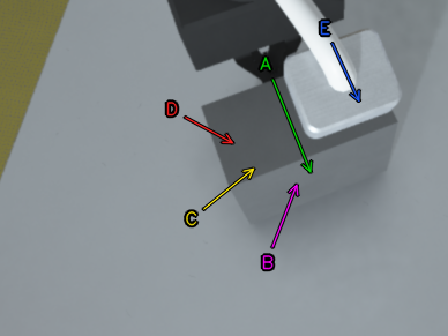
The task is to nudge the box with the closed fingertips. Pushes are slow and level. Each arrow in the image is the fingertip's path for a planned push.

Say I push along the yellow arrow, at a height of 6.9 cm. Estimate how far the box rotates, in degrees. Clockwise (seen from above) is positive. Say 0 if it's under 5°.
0
